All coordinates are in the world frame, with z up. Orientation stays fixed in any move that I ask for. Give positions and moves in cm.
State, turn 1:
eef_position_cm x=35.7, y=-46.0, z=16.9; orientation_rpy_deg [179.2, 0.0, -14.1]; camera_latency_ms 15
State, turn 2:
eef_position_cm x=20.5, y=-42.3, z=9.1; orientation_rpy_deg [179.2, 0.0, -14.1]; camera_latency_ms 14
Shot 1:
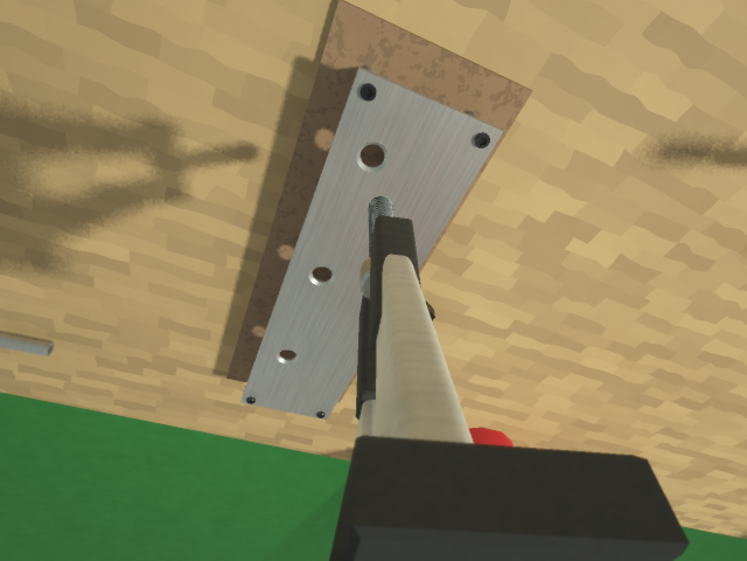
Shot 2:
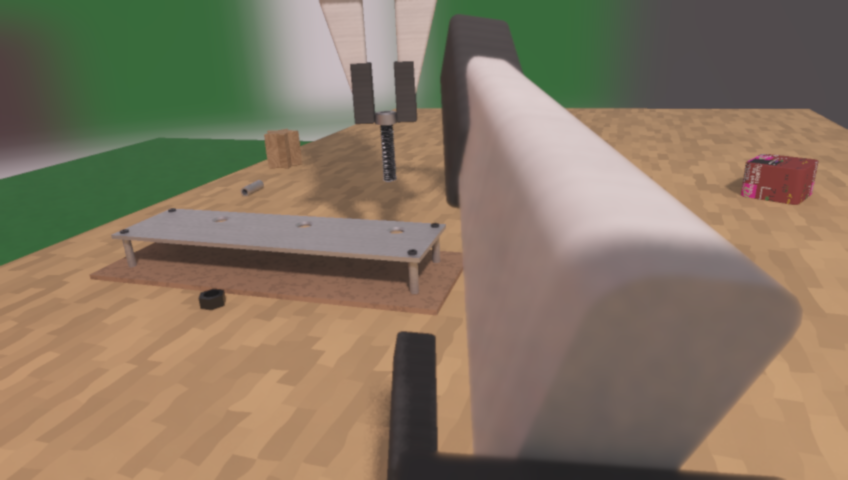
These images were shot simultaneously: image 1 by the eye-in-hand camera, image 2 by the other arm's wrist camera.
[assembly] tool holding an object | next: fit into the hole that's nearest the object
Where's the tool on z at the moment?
9.1
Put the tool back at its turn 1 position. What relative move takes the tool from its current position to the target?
x=15.2, y=-3.7, z=7.8
